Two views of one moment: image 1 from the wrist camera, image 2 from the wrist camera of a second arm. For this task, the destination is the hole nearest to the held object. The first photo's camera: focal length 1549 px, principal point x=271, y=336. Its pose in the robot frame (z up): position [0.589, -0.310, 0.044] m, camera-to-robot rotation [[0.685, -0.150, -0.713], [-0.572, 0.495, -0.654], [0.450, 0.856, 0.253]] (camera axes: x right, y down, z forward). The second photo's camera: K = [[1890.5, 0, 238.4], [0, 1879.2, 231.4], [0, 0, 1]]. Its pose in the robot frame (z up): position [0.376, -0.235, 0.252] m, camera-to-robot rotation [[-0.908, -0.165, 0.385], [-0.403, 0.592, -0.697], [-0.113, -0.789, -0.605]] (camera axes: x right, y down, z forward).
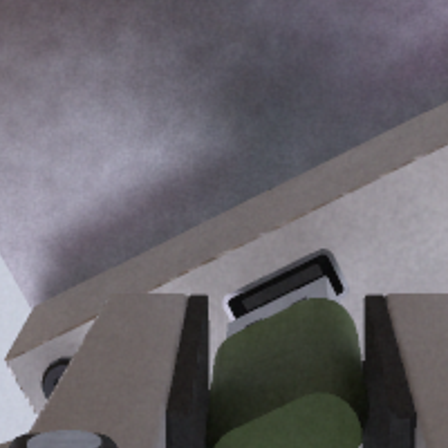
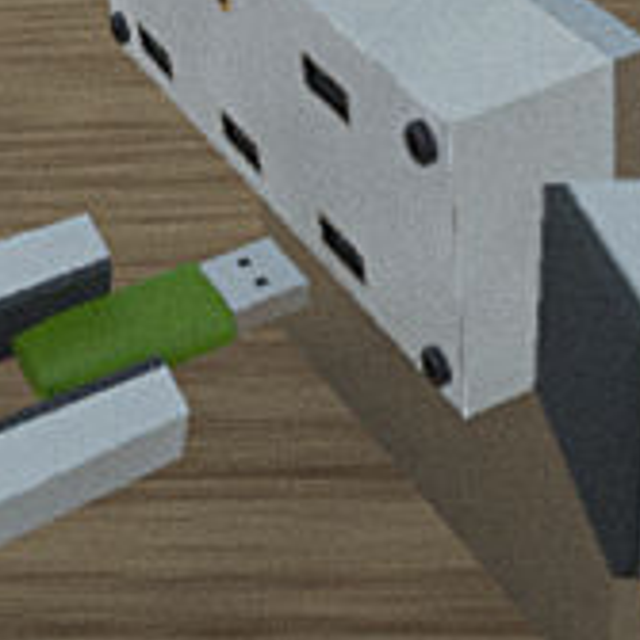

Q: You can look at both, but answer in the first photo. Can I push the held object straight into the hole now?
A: Yes. It's lined up and straight, so guide it straight in.
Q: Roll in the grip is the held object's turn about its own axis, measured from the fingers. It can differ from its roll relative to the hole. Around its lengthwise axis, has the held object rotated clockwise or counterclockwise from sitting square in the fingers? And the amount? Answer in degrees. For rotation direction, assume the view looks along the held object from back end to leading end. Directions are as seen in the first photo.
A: 27° counterclockwise
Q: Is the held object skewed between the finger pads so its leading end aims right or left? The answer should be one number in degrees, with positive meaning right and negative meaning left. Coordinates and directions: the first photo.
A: 0
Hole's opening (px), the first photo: x=285, y=296
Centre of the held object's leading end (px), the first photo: x=285, y=317
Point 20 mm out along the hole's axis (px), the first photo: x=286, y=348
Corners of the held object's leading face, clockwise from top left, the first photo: x=226, y=323, x=326, y=274, x=344, y=311, x=245, y=358
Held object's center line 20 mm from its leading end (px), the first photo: x=285, y=375
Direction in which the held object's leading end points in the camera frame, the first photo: [0.01, -0.29, 0.96]
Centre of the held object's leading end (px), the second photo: x=290, y=269
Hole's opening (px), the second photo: x=342, y=248
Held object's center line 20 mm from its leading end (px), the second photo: x=162, y=321
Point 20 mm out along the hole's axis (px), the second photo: x=216, y=299
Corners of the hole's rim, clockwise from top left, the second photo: x=319, y=212, x=362, y=257, x=365, y=285, x=322, y=240
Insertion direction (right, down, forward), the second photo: [0.89, -0.35, 0.29]
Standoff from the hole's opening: 0.0085 m
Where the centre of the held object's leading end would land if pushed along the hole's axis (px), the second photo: x=342, y=248
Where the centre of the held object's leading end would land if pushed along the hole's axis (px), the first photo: x=285, y=296
